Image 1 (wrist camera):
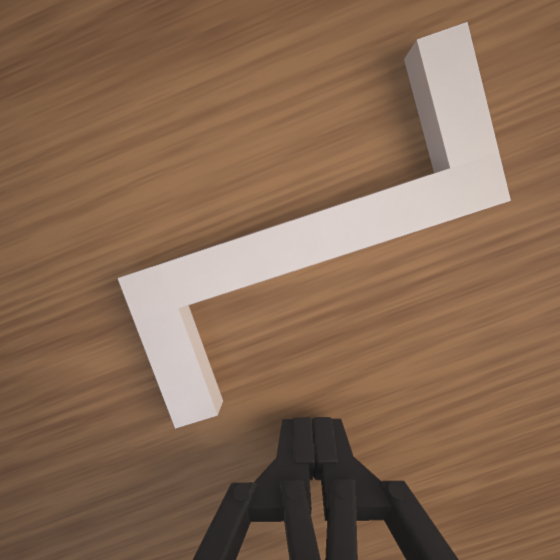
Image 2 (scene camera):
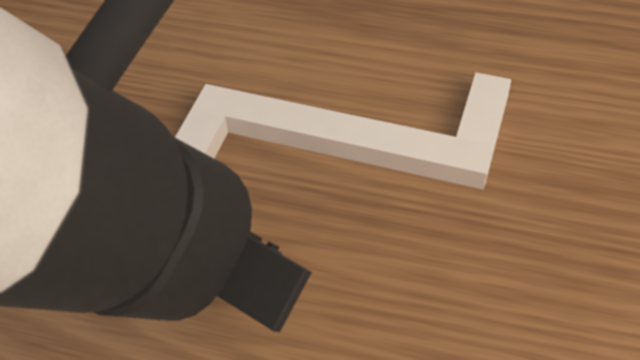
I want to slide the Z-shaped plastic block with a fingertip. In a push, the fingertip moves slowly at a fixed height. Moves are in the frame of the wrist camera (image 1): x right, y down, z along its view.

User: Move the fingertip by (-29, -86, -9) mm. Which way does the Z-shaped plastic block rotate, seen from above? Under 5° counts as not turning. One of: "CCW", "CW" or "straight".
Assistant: CW

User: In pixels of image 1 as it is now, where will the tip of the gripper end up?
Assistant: (226, 183)

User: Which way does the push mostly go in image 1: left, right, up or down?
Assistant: up
